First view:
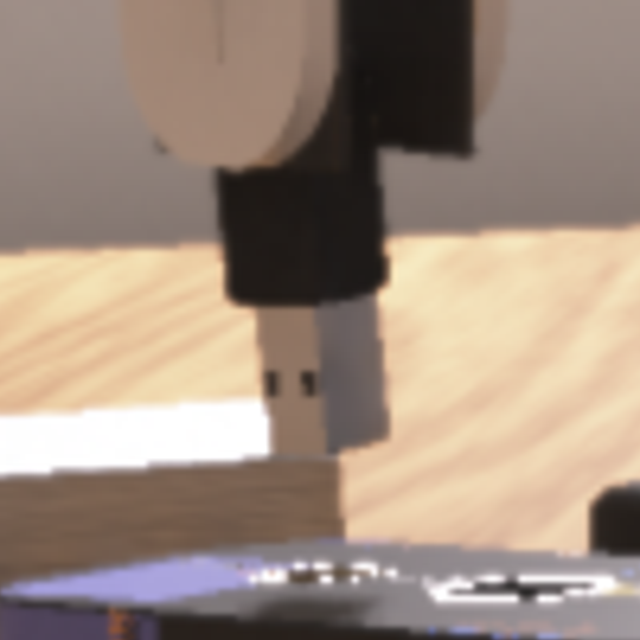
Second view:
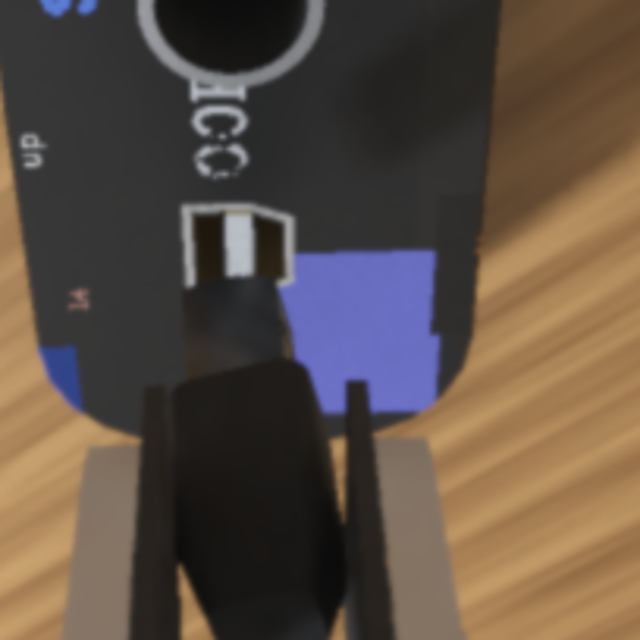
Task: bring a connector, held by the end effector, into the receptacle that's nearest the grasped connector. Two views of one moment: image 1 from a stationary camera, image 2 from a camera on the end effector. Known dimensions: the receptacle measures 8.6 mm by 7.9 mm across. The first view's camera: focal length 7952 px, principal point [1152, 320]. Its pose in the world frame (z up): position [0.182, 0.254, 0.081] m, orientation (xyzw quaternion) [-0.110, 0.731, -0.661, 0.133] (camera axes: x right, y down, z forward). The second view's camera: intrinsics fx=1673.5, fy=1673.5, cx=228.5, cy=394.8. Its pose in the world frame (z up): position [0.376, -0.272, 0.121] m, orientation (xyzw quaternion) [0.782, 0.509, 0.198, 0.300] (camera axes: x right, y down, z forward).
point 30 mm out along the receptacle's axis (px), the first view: [295, 194]
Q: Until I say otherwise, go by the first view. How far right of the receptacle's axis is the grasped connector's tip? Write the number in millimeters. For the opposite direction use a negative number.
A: 1.0
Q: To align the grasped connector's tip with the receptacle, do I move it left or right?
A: left
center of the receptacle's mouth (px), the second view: [239, 251]
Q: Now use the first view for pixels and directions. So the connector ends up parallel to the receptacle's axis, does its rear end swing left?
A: no
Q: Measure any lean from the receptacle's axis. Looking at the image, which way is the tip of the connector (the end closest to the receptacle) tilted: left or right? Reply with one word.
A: right
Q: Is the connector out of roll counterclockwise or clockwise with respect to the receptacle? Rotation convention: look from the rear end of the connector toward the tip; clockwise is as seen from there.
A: counterclockwise
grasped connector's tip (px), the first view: [323, 448]
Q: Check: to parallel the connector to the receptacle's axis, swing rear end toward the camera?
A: no
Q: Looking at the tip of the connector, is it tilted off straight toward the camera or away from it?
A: Away
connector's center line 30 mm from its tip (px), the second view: [266, 596]
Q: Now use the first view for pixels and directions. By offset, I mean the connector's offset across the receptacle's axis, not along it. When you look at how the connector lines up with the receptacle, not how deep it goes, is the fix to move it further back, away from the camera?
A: Yes
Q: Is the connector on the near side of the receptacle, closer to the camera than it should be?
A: Yes
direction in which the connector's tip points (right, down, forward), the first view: [0.08, 0.99, 0.13]
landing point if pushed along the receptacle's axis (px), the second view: [238, 237]
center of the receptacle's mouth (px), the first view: [317, 574]
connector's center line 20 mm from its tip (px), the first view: [299, 195]
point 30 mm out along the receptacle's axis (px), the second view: [242, 505]
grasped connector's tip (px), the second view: [239, 313]
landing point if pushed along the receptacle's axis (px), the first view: [330, 575]
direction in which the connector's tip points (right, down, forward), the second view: [-0.05, -0.67, 0.74]
